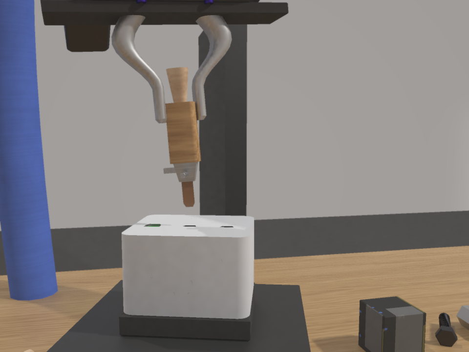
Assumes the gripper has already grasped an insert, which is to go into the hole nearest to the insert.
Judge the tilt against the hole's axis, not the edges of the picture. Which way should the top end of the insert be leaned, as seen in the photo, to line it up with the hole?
Right

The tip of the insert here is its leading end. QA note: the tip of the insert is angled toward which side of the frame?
Right
